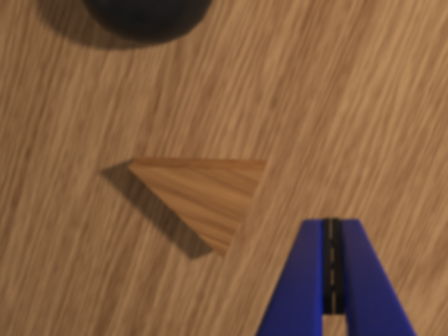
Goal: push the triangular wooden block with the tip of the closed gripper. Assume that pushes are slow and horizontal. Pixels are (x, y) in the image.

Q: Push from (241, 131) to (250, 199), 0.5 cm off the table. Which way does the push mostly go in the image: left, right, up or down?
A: down

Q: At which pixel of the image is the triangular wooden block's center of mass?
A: (208, 193)

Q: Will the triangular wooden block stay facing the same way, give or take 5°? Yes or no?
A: No
